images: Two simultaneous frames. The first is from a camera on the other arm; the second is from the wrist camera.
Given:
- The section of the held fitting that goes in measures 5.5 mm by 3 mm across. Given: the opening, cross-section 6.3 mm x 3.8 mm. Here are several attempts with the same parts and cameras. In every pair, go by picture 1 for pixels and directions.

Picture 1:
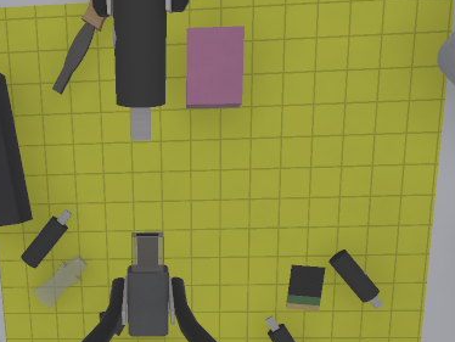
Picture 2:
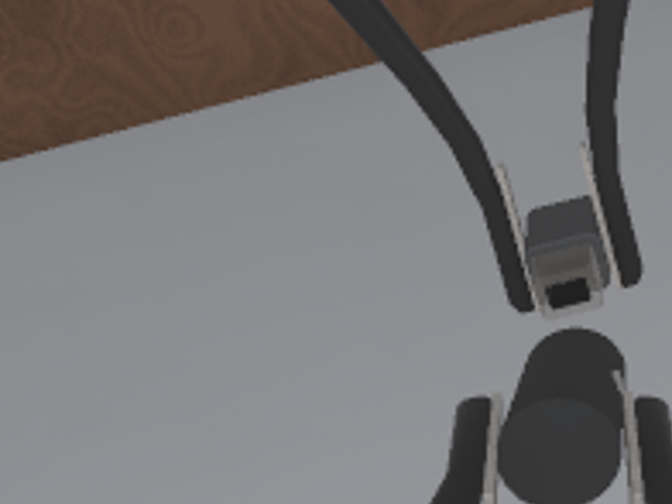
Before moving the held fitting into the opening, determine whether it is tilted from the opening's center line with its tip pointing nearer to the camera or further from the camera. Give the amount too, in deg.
further, 11°
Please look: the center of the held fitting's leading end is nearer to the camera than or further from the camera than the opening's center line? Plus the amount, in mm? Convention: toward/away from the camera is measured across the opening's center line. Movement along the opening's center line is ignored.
nearer, 0.9 mm
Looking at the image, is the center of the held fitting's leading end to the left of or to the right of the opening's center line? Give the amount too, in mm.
left, 1.5 mm
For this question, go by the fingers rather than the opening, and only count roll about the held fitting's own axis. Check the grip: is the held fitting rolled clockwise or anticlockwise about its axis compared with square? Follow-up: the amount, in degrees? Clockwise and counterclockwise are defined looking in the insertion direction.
anticlockwise, 13°
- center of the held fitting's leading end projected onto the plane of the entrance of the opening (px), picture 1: (142, 235)

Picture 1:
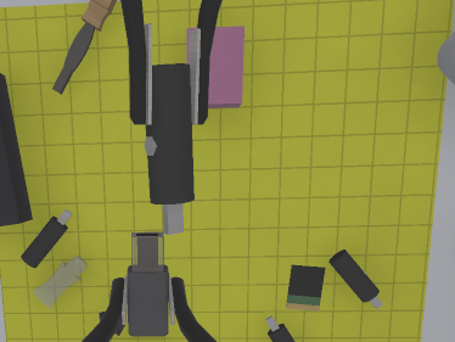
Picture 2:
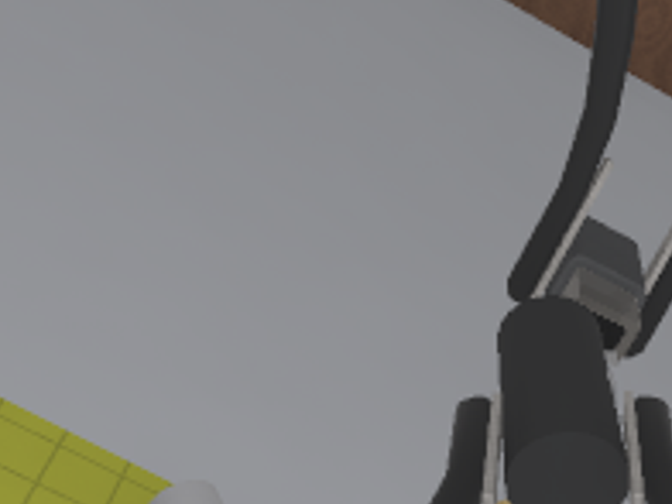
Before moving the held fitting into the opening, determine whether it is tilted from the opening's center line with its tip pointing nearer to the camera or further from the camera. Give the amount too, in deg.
0°
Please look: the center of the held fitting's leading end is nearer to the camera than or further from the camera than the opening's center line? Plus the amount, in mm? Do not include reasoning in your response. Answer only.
further, 0.9 mm
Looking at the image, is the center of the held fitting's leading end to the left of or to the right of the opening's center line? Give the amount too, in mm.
right, 8.0 mm
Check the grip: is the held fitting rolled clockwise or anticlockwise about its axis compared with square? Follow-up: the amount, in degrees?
0°
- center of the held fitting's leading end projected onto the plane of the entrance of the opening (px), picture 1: (173, 233)

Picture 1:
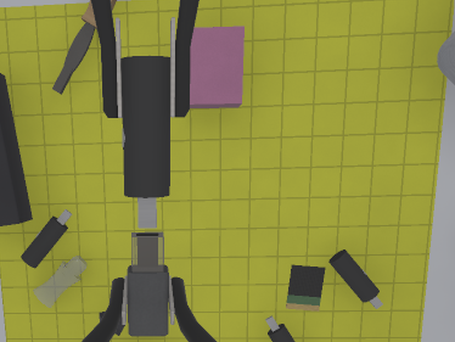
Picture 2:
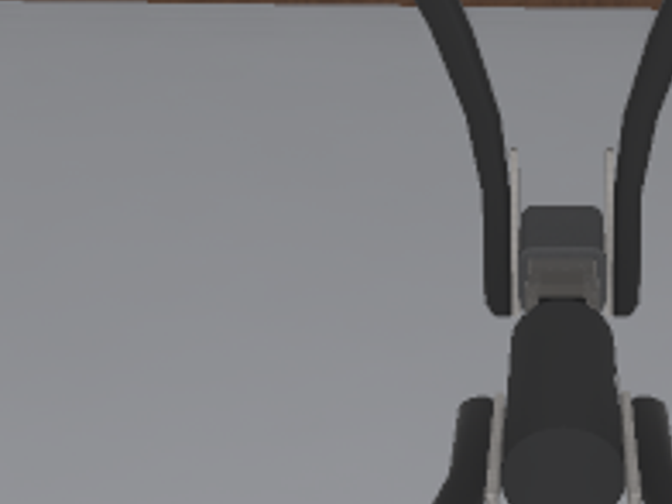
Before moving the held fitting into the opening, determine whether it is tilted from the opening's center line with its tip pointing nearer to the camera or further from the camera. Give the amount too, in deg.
0°
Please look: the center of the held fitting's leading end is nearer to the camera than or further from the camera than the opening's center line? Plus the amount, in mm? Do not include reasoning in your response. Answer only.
0.0 mm
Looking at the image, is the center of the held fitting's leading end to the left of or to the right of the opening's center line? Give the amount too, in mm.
0.0 mm
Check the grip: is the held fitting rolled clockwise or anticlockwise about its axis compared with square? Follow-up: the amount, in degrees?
0°
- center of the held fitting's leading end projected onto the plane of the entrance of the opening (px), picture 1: (147, 234)
